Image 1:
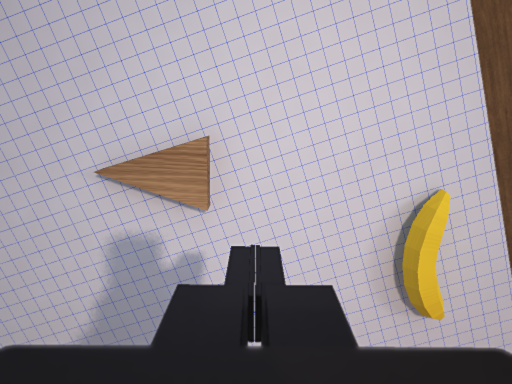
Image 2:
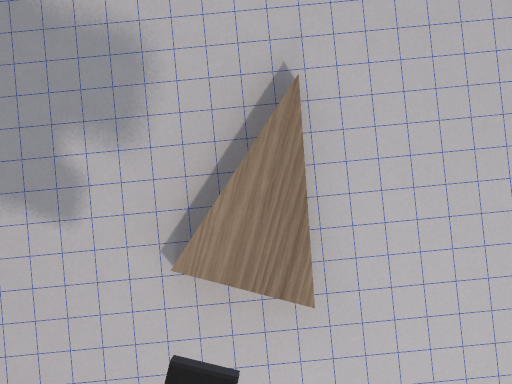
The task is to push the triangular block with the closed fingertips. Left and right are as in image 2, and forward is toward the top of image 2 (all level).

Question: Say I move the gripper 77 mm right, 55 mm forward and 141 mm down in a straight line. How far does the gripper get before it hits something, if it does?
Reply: All the way
